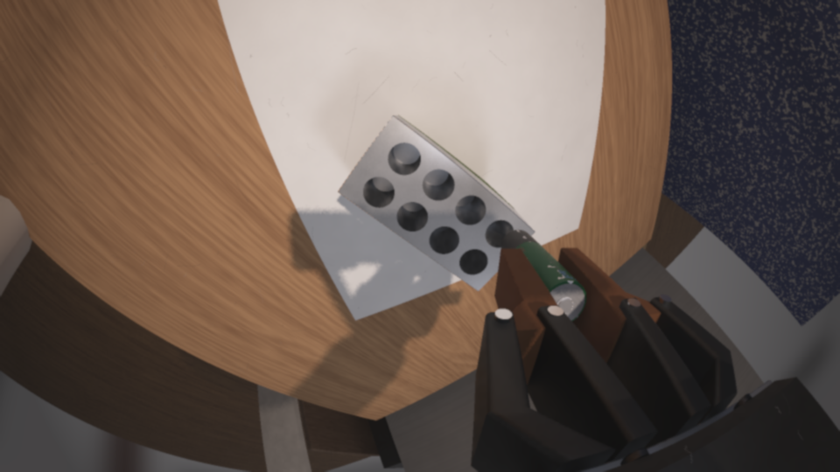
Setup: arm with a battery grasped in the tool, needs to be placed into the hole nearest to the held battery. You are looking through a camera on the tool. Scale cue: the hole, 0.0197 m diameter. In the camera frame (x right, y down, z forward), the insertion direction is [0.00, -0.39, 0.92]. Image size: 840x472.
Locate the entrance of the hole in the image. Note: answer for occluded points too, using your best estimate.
(499, 234)

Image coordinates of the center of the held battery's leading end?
(516, 245)

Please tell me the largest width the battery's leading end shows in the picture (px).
34 px

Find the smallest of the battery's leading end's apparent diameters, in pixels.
30 px

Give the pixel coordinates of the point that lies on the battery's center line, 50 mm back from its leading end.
(549, 286)

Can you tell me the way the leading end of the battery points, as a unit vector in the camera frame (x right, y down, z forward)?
[0.03, -0.29, 0.96]

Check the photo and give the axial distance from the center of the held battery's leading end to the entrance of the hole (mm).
36 mm

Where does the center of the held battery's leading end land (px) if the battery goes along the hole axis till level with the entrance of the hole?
(500, 222)

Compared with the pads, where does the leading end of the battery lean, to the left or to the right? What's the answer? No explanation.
right

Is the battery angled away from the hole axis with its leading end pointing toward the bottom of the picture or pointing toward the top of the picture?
down

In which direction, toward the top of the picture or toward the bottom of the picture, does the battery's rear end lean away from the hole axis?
up

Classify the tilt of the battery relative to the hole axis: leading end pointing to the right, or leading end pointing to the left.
right

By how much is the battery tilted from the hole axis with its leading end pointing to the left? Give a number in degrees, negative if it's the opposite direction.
-2

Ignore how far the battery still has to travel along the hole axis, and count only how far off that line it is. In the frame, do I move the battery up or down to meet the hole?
down

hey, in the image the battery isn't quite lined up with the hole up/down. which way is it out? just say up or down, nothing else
up

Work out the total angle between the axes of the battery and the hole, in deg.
6 deg
